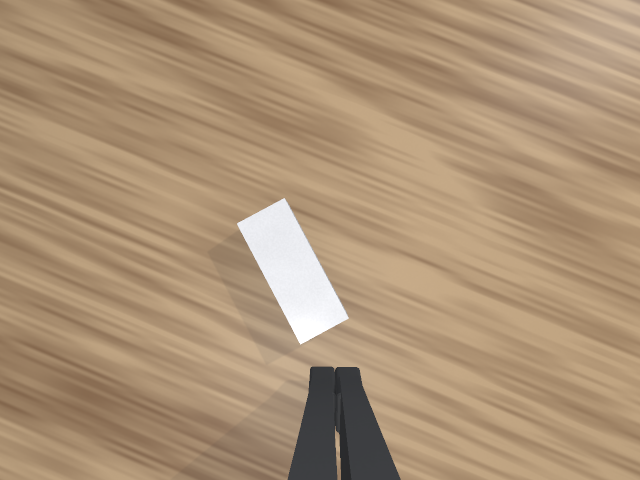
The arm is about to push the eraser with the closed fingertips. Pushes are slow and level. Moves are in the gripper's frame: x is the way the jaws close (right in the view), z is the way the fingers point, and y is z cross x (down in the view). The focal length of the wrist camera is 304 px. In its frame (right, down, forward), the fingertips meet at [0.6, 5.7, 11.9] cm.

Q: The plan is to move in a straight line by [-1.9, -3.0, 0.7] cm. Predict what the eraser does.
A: It slides, and turns clockwise by about 25° (seen from above).

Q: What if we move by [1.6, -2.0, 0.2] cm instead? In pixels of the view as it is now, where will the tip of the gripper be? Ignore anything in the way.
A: [376, 336]
